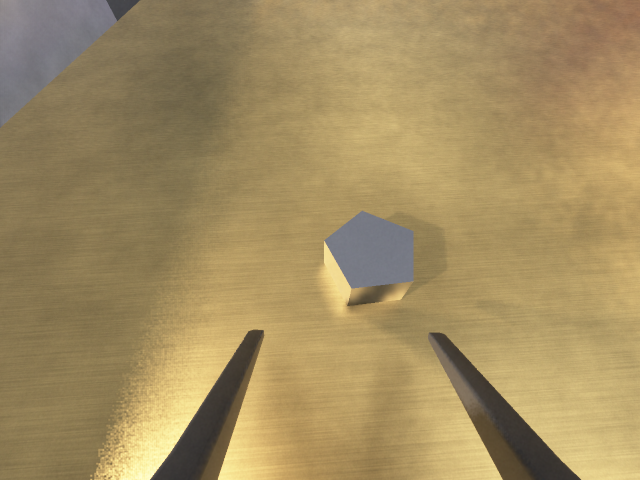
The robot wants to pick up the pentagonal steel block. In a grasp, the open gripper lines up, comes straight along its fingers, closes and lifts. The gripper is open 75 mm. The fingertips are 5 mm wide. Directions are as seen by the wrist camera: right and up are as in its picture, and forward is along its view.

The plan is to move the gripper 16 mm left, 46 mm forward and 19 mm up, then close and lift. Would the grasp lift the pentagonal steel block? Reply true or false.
false

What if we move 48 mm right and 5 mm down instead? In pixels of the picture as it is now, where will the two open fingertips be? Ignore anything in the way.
(369, 344) and (534, 347)

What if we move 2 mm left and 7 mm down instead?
(259, 349) and (423, 352)
